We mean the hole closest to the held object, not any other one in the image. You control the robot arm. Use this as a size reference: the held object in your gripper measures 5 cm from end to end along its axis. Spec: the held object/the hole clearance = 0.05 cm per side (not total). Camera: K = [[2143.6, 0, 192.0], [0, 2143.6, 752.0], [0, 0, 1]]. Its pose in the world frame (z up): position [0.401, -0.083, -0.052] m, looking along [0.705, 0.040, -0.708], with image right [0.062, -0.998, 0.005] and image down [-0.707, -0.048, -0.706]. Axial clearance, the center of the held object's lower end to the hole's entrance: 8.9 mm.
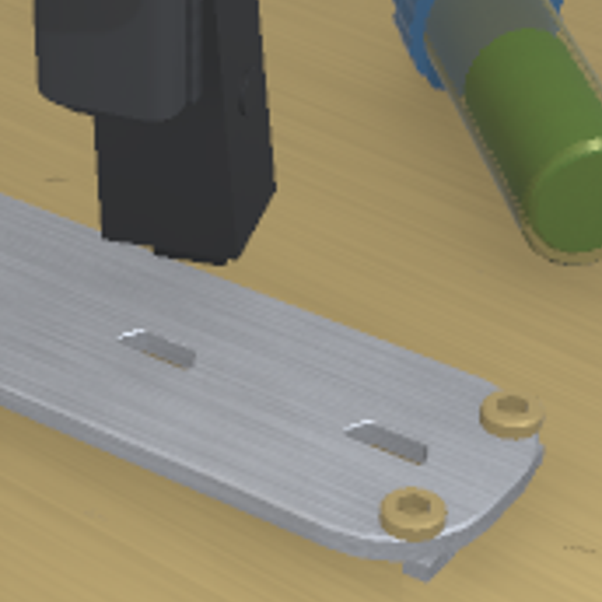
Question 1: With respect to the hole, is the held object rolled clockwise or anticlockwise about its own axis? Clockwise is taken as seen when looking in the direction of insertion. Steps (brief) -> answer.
Across its tip, its midline runs from (156, 249) to (229, 260)
Matched to the hole, that would run from (161, 243) to (225, 266)
So it's rolled about 15° anticlockwise
Final answer: anticlockwise
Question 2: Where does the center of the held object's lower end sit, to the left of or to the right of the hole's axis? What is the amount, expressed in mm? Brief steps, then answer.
Tip at (193, 254), hole at (160, 347)
Gap along the axis ≈ 8.9 mm
Pushed straight in, it lands at (192, 322)
Its miss has a component of 32.0 px to the right
Scale that way ≈ 8.83 px/mm
Offset = 32.0 / 8.83 = 3.6 mm
Final answer: 3.6 mm right
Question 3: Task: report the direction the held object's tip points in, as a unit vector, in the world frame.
[0.07, -0.07, -0.99]
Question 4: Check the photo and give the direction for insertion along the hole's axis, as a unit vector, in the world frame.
[0.00, 0.00, -1.00]
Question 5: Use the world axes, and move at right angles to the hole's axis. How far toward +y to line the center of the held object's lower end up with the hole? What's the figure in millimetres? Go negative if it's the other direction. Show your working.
Move to the right ≈ -3.6 mm, along [0.07, -1.00, 0.00]
Move away from the viewer ≈ -4.9 mm, along [1.00, 0.07, 0.00]
y: -3.6 × -1.0 + -4.9 × 0.07 = 3.3 mm
Final answer: 3.3
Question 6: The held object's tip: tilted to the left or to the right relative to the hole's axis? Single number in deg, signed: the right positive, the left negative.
4
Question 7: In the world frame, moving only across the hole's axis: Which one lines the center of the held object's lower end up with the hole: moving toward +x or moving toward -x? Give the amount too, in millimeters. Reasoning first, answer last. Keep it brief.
Move to the right ≈ -3.6 mm, along [0.07, -1.00, 0.00]
Move away from the viewer ≈ -4.9 mm, along [1.00, 0.07, 0.00]
x: -3.6 × 0.07 + -4.9 × 1.0 = -5.2 mm
Final answer: 5.2 mm -x
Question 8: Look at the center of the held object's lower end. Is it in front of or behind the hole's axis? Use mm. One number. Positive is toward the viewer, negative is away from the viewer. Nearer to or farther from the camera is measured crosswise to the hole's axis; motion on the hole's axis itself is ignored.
-4.9
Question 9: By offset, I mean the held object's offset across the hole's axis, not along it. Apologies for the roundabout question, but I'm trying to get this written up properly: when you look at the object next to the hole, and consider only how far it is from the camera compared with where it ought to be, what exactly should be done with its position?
Move it closer to the camera
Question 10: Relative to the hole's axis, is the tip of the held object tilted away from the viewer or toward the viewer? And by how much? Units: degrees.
4° away
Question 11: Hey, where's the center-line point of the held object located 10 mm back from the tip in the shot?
(186, 177)
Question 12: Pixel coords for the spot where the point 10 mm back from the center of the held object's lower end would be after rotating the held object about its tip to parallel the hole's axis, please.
(193, 174)
